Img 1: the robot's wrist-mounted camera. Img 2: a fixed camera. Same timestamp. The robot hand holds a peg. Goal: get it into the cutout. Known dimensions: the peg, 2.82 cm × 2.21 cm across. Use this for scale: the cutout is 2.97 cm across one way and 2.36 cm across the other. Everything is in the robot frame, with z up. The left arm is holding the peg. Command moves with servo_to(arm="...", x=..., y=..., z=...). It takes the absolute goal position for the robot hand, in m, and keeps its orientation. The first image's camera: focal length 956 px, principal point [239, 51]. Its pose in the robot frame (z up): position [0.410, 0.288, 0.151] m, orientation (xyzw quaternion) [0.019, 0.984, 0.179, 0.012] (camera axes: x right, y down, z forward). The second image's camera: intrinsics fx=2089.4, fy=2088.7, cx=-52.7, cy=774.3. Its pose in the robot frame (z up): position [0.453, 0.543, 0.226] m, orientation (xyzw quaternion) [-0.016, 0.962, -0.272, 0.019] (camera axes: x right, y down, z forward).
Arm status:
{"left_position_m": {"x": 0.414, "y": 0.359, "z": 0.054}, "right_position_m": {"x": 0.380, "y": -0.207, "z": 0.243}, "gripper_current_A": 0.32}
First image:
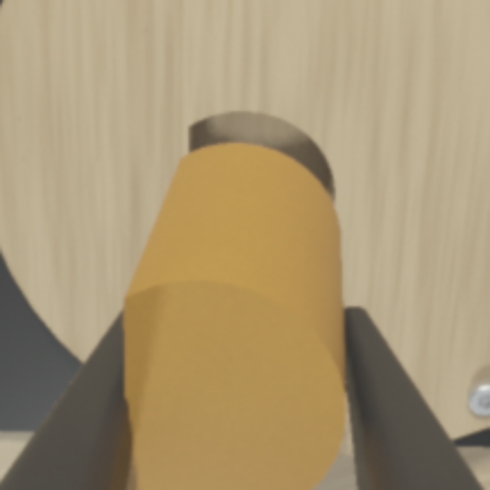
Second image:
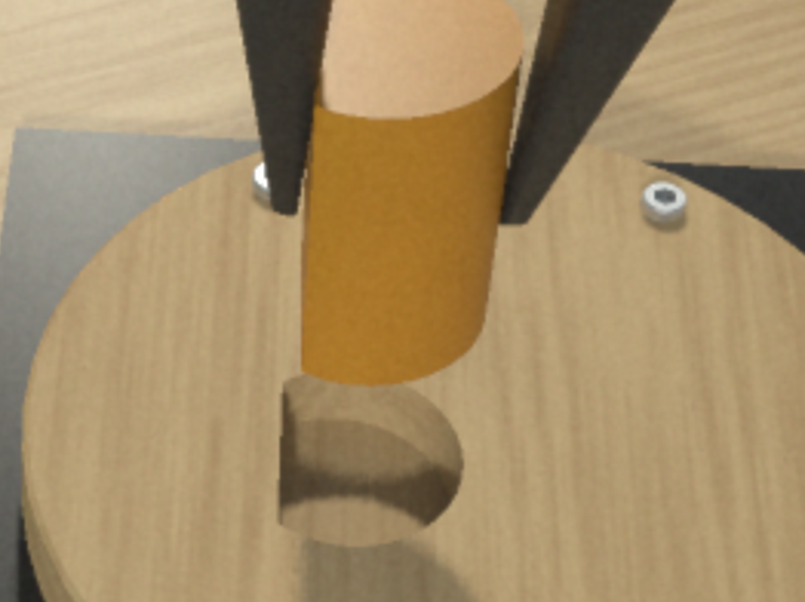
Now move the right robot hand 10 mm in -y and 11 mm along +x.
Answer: servo_to(arm="right", x=0.391, y=-0.217, z=0.243)

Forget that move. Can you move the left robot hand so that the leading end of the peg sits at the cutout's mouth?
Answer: servo_to(arm="left", x=0.414, y=0.364, z=0.032)
